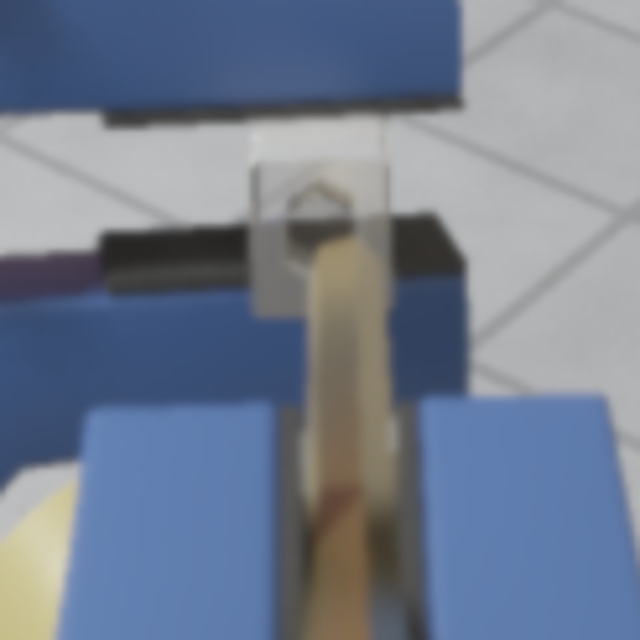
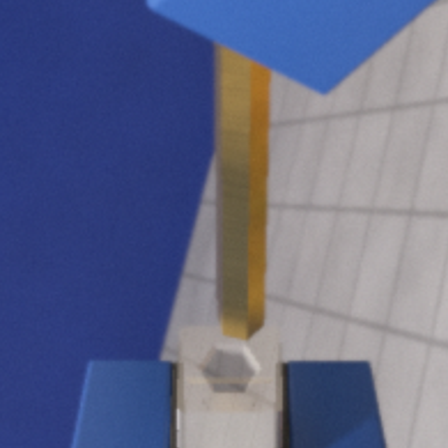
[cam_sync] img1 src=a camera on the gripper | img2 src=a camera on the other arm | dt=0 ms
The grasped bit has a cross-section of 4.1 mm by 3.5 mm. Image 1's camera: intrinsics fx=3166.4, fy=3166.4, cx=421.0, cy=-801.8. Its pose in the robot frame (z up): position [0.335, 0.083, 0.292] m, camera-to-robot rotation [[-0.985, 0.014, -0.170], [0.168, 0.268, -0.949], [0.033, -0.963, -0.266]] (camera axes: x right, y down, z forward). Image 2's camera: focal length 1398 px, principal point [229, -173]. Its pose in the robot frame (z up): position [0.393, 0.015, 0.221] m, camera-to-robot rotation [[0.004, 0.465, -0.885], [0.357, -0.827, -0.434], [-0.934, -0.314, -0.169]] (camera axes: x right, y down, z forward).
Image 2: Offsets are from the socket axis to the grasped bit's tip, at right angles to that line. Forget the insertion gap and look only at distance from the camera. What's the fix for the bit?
Move it toward the camera.

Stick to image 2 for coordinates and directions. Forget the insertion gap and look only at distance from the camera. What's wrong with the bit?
Too far from the camera.

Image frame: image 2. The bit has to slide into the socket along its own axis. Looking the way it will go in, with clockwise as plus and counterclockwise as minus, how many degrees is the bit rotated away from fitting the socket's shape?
+15°

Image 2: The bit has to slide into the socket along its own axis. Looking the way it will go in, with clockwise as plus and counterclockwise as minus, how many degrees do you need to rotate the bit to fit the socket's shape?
-15°

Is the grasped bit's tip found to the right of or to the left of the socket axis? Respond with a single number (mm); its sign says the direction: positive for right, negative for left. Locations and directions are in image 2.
1

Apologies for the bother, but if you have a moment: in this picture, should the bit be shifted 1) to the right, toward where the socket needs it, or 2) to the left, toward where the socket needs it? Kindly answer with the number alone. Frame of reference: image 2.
2

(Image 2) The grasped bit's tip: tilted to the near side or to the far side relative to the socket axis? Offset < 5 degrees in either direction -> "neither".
neither
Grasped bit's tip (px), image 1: [345, 271]
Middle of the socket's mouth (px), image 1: [320, 237]
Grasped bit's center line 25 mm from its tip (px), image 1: [348, 401]
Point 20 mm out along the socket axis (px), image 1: [319, 330]
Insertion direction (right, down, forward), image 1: [-0.03, 0.09, 1.00]
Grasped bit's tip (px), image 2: [240, 321]
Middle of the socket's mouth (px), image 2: [229, 368]
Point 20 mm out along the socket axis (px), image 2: [229, 212]
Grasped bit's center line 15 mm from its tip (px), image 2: [241, 202]
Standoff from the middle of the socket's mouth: 4 mm
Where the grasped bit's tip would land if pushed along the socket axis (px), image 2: [240, 353]
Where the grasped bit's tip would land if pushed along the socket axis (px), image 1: [345, 252]

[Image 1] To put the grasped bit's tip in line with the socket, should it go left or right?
Left
